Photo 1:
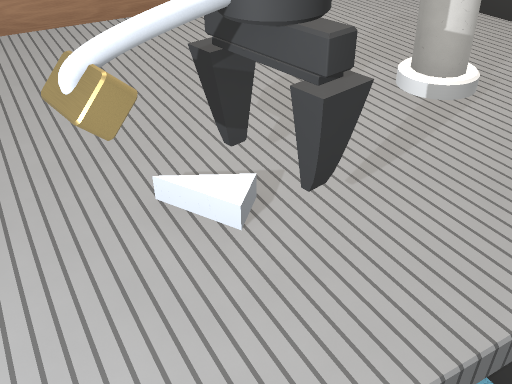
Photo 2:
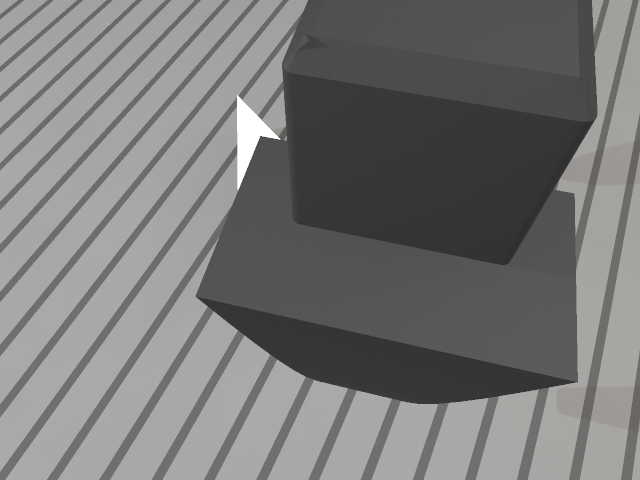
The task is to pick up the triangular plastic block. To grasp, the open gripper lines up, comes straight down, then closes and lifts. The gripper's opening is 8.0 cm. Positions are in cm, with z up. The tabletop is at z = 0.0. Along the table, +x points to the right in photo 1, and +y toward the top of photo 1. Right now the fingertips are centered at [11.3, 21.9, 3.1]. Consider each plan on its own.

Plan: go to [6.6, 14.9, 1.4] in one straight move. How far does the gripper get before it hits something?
About 4.8 cm

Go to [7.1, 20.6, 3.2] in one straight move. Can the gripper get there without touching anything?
Yes

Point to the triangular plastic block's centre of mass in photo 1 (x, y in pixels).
[216, 196]

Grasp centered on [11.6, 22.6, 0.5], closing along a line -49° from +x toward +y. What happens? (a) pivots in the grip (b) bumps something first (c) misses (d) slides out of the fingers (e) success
c

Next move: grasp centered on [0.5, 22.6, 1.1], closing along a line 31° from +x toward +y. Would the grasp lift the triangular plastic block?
No

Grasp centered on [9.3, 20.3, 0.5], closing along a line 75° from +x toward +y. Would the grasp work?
Yes.

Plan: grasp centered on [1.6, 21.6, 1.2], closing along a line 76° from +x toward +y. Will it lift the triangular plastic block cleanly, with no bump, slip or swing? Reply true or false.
true

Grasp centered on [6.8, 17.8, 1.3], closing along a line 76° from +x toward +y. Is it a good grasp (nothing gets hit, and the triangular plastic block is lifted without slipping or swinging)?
No

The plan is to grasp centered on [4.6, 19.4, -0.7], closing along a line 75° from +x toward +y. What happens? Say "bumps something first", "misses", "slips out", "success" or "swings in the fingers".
bumps something first

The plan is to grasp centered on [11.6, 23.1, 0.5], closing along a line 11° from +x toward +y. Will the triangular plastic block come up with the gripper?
No
